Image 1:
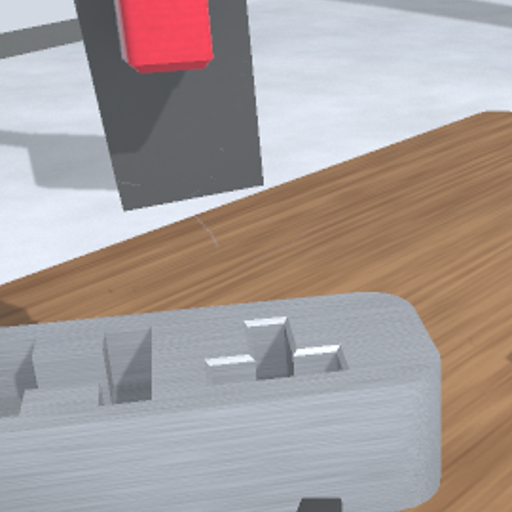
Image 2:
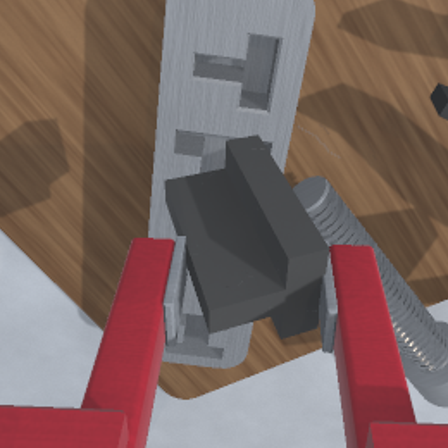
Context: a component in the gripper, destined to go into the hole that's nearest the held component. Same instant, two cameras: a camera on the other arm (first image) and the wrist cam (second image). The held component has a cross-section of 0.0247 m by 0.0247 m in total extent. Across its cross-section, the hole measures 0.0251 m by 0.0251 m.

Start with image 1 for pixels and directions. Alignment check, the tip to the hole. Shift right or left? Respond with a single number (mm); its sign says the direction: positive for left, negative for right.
-13.6

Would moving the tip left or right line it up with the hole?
right

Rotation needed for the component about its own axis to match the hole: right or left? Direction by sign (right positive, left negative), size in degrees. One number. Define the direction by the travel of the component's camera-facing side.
-7

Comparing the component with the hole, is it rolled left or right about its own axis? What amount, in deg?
right, 7 degrees

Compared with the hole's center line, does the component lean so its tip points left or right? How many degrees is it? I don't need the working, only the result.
right, 2 degrees

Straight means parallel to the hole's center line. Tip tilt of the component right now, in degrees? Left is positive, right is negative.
-2°

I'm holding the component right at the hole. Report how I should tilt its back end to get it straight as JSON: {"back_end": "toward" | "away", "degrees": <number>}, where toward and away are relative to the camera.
{"back_end": "away", "degrees": 22}

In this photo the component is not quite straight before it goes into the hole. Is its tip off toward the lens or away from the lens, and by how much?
Away from the lens, 22°
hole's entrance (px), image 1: x=271, y=346
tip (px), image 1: x=181, y=156
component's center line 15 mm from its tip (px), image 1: x=169, y=86
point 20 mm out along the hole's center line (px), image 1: x=264, y=254
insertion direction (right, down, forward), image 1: [-0.01, 0.89, 0.45]
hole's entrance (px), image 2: x=233, y=71
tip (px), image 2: x=211, y=181
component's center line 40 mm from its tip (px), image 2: x=268, y=306
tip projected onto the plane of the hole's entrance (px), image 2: x=222, y=108
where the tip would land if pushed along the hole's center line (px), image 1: x=203, y=349

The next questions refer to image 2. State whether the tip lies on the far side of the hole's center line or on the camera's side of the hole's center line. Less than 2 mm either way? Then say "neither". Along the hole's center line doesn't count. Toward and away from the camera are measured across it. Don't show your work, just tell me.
far side

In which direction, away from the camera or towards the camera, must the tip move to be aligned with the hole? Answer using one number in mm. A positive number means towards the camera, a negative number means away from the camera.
+13.5
